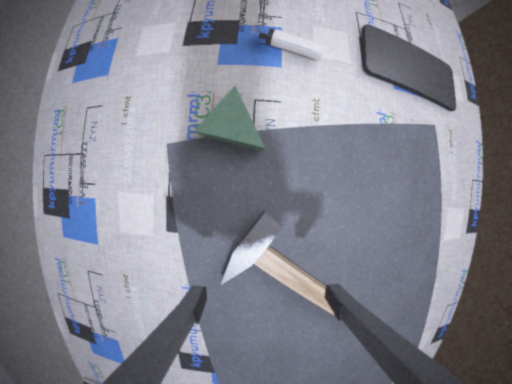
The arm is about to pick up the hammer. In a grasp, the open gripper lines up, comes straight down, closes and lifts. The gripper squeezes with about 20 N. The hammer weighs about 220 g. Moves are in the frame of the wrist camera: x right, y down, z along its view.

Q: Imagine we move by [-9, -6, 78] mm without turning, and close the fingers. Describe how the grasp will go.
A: It's held firmly, and lifts cleanly.
